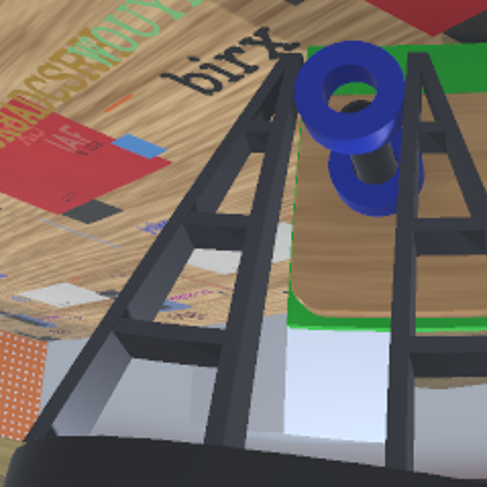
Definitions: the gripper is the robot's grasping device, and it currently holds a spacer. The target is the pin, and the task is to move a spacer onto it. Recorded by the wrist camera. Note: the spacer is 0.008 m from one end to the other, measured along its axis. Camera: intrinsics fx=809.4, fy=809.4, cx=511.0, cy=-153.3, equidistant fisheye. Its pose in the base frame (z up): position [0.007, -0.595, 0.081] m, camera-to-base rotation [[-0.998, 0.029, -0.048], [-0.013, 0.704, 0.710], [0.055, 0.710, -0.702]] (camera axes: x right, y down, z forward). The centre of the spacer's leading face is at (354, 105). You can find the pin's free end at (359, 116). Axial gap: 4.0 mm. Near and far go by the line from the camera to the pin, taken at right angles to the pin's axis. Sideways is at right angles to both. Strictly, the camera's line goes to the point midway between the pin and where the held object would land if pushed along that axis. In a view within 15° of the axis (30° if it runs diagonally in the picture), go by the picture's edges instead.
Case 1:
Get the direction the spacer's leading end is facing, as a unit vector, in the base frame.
[0.00, 1.00, 0.00]

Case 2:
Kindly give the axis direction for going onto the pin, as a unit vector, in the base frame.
[0.00, 1.00, 0.00]

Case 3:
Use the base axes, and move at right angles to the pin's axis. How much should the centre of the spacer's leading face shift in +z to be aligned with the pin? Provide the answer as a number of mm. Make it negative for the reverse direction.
0.6

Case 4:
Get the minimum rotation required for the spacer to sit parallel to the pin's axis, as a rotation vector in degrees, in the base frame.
[0, 0, 0]

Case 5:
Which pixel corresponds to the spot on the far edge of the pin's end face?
(355, 104)

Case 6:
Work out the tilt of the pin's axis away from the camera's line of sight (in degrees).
27.1

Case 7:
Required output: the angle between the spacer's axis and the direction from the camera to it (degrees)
28.1

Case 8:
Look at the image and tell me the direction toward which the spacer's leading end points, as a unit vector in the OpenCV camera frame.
[-0.01, 0.71, 0.71]

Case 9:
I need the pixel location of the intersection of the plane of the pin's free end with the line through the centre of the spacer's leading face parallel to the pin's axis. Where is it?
(357, 113)
